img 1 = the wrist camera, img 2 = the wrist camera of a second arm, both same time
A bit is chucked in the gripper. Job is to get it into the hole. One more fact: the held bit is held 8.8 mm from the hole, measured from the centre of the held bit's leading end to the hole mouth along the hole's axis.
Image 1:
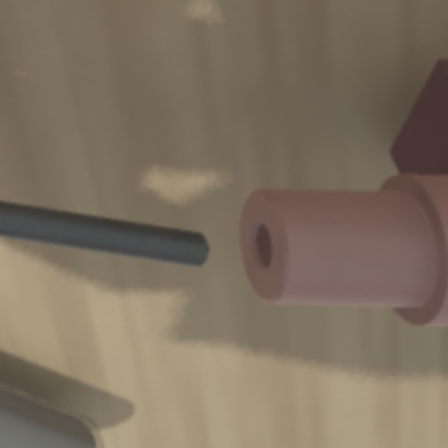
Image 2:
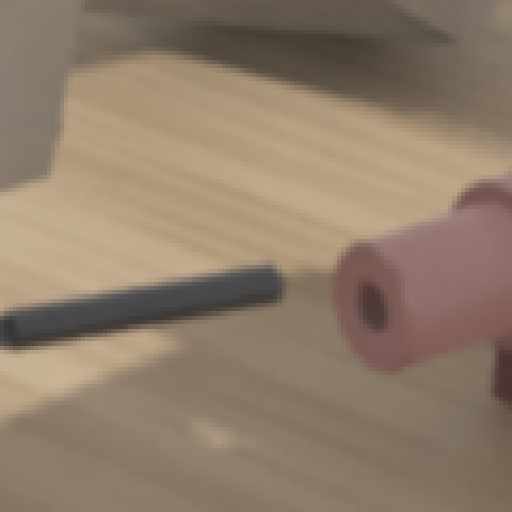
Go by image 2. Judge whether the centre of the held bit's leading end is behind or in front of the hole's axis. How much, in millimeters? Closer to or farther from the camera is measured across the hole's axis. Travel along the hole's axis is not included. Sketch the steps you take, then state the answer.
Image 2: leading end at (277, 282), hole at (370, 309)
Image 1: leading end at (201, 250), hole at (261, 245)
Let g be the gap along the axis, d the offset away from image 2's camera, and s the offset downward in image 2
s ≈ -5.1 mm
In image 2 it looks 7.8 mm out along the axis: 0.82 g + 0.57 d + 0.01 s = 7.8
In image 1 it looks 0.7 mm across the axis (down is positive): -0.94 d - 0.34 s = 0.7
Solving: g = 8.8 mm, d = 1.1 mm
So: behind, 1.1 mm
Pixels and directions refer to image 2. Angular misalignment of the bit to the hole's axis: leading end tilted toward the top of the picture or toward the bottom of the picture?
down
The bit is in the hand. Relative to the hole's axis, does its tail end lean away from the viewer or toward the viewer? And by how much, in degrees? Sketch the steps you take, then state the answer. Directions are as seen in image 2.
If it were straight, the bit would be seen about 57° from end-on
It's seen about 67° from end-on
Its tail end leans 67 - 57 = 10° away from the viewer, so its leading end points toward the viewer
So: away, 10°
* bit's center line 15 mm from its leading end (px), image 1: (74, 230)
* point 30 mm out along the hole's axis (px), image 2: (118, 392)
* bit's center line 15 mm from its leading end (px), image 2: (134, 308)
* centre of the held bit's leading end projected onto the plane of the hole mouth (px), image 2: (348, 259)
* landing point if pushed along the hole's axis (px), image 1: (280, 252)
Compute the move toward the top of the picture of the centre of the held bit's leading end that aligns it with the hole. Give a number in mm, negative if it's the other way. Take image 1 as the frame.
0.7
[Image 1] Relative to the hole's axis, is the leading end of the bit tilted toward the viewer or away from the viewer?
away
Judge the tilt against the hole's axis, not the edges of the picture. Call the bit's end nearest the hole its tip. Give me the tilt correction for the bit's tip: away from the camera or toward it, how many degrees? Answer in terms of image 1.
Toward the camera, 10°
